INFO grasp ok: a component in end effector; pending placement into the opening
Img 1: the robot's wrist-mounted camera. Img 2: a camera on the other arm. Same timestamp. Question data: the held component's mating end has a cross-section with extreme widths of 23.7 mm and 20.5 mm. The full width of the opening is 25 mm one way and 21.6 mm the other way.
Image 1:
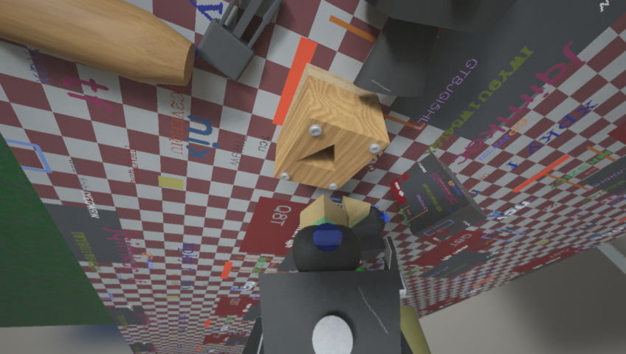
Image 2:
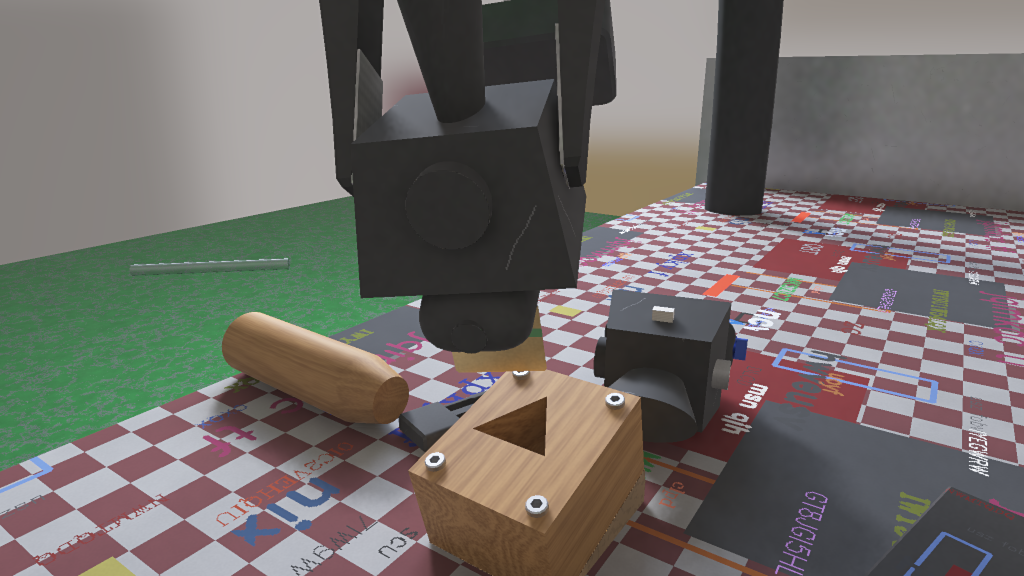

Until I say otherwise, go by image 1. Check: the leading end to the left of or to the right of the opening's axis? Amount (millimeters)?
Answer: Left, 0.5 mm

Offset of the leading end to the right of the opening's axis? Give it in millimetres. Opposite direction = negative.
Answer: -0.5

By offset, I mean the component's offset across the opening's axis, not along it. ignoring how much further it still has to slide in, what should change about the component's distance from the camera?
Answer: make it closer

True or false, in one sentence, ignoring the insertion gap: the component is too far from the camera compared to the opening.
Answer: True, it is too far from the camera.

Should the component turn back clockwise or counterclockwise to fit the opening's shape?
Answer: clockwise
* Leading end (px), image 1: (322, 206)
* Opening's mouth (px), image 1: (321, 159)
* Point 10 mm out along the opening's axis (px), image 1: (322, 175)
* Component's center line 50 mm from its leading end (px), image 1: (328, 327)
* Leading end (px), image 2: (505, 356)
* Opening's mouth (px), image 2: (521, 425)
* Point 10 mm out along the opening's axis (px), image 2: (516, 399)
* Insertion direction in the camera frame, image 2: [0.14, 0.86, 0.49]
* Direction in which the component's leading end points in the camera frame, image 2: [0.14, 0.86, 0.49]
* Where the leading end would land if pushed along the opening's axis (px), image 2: (518, 431)
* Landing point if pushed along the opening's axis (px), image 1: (320, 162)
